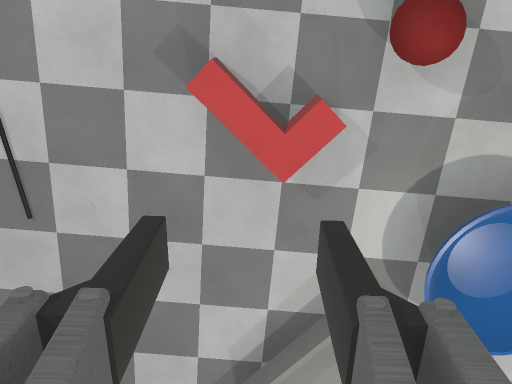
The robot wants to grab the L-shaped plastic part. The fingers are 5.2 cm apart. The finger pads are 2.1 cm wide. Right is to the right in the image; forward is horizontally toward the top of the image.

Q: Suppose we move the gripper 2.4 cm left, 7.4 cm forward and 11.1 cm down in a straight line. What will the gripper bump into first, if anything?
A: Nothing
